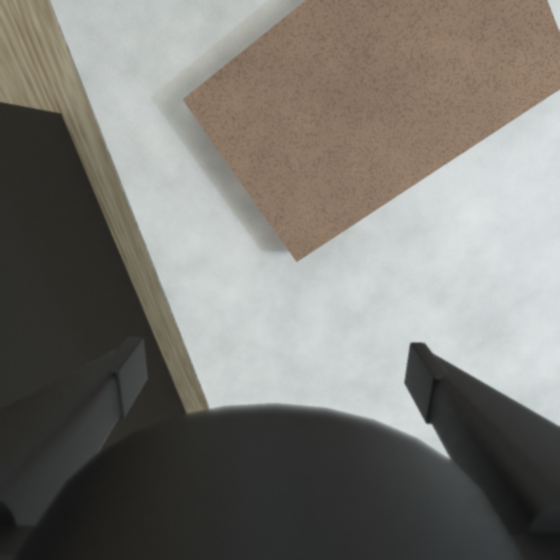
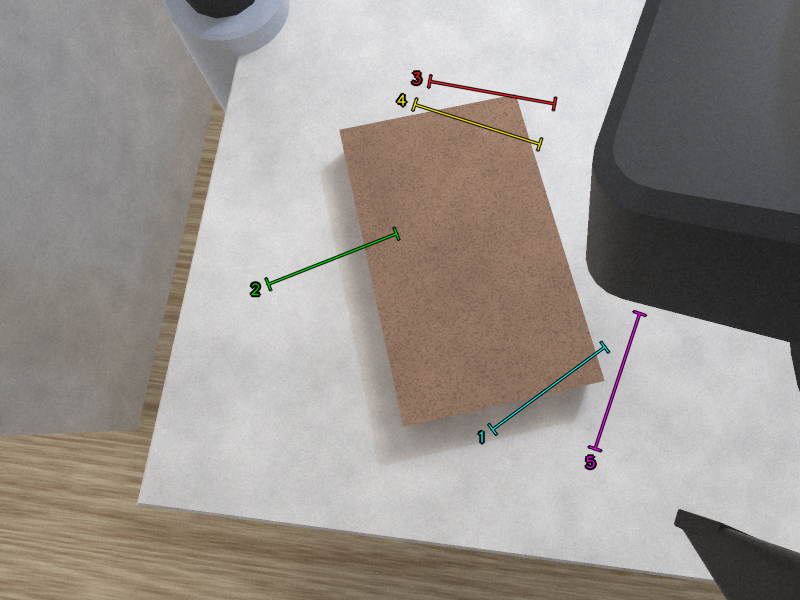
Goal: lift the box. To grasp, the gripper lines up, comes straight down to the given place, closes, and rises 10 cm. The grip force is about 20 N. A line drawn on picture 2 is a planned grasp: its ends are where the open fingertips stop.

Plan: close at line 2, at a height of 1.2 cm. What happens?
A finger hits the box on the way in.
